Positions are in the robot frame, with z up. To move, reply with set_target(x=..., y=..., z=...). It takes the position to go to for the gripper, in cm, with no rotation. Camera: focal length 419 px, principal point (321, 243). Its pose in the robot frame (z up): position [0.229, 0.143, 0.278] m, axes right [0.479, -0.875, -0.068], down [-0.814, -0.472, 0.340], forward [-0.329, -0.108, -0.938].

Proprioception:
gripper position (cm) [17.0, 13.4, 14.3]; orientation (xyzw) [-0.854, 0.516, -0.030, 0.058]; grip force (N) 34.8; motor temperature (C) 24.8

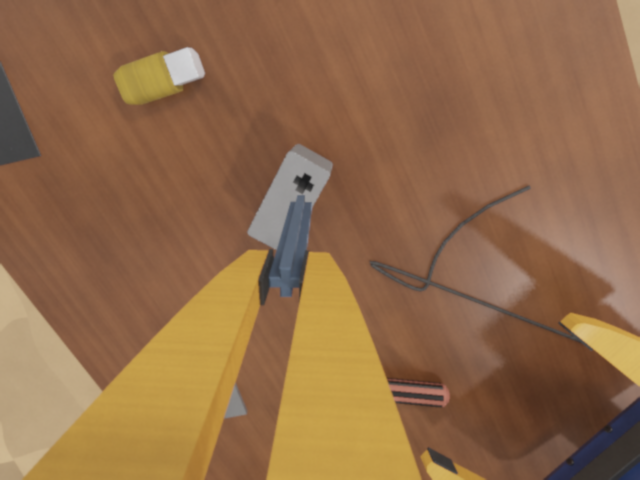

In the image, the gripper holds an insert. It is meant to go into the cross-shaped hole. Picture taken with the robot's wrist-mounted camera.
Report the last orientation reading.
[-0.854, 0.516, -0.030, 0.058]
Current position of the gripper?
[17.0, 13.4, 14.3]
